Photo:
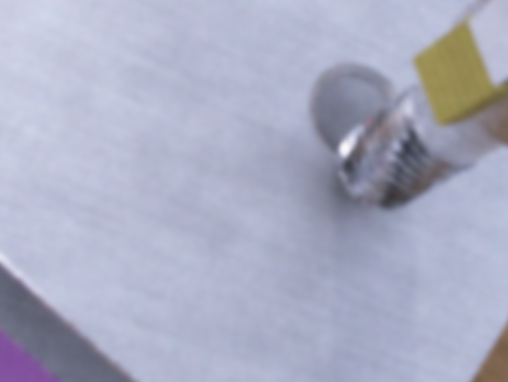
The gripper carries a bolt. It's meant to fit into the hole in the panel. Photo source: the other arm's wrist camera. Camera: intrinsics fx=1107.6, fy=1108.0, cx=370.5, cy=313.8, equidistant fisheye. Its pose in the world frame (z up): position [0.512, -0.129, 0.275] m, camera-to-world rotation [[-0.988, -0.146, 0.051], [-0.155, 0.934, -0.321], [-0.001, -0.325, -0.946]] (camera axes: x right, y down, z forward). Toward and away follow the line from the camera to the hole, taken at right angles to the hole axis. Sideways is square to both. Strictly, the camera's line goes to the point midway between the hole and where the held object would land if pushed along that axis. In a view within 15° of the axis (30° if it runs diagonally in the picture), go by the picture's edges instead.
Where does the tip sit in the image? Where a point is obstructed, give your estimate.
[377, 169]
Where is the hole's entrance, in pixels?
[360, 116]
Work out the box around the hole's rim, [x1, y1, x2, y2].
[317, 71, 401, 162]
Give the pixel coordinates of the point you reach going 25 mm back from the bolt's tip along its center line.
[439, 127]
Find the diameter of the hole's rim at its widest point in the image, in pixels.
97 px
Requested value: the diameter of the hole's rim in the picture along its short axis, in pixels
78 px
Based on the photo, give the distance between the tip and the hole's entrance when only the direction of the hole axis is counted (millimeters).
1.5 mm
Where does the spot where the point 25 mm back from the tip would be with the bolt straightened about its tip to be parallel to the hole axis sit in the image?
[441, 132]
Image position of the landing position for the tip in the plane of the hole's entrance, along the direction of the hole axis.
[373, 171]
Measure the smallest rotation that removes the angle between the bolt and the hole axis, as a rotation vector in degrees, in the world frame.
[-2, -1, -1]
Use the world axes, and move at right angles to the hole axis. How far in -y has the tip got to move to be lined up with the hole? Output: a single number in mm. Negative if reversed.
+11.4
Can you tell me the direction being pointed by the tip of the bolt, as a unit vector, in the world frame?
[0.49, 0.02, -0.87]
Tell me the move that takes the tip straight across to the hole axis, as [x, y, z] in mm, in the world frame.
[4.8, -11.4, 3.1]
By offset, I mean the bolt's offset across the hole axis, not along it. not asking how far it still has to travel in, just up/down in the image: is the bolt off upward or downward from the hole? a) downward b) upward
a
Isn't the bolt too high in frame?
No
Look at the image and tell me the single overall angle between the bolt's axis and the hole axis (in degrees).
3°
